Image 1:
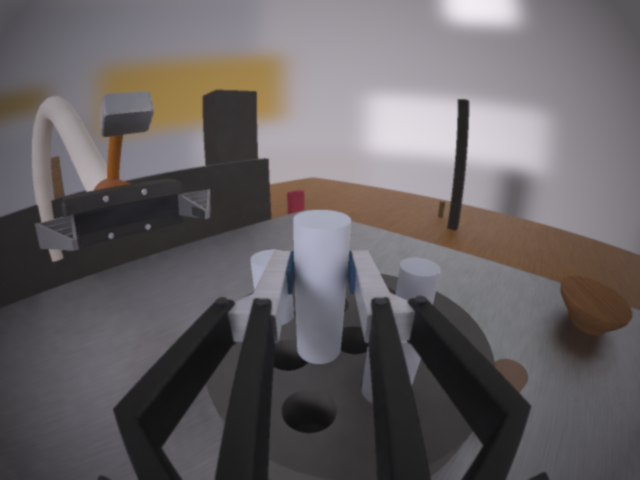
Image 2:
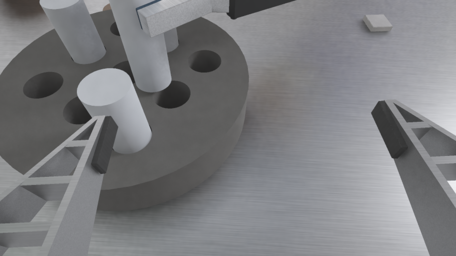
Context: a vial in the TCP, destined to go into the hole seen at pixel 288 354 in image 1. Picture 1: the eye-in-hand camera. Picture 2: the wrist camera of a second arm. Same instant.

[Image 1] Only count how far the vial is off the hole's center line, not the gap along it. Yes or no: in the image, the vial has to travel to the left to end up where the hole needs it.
Yes

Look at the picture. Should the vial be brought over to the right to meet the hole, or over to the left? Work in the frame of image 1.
left

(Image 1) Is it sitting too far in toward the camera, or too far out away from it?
Too far out away from it

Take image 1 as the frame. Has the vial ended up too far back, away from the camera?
Yes

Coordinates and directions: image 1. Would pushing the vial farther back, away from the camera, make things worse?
Yes

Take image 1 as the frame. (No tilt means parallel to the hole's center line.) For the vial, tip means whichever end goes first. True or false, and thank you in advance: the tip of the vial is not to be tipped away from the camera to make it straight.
True

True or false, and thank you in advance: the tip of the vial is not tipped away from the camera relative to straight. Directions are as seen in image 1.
False

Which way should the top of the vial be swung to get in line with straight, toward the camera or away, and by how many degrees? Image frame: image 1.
Away from the camera, 3°
